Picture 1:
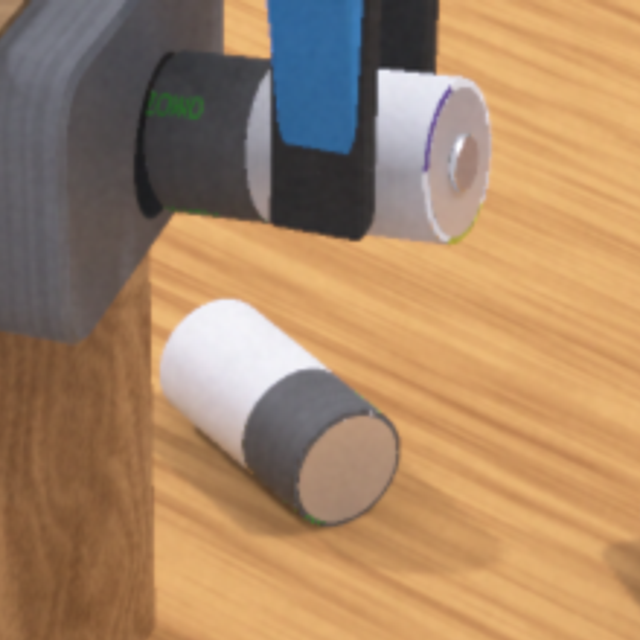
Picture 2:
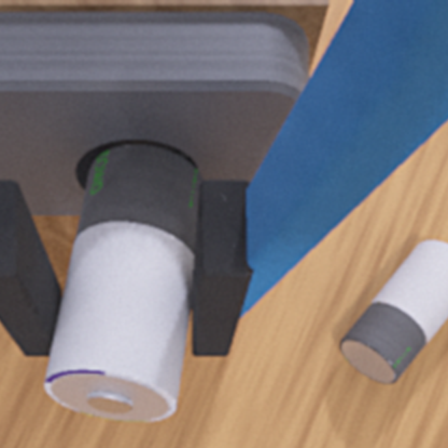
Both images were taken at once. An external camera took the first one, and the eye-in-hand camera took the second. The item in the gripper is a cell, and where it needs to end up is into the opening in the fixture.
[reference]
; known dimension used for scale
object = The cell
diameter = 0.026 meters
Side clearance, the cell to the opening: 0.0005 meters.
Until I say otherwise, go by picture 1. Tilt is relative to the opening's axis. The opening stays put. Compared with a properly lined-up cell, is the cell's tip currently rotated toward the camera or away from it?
The tip is rotated 11° away from the camera.
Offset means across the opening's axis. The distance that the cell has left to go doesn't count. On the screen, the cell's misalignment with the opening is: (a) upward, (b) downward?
(a) upward
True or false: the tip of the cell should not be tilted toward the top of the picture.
False
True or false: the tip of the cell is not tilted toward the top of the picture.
True
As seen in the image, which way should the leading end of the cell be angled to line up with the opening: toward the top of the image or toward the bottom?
top
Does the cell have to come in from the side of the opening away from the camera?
Yes
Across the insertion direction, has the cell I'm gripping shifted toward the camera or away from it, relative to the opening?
It has shifted away from the camera.
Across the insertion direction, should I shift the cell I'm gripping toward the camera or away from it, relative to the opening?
I should shift it toward the camera.
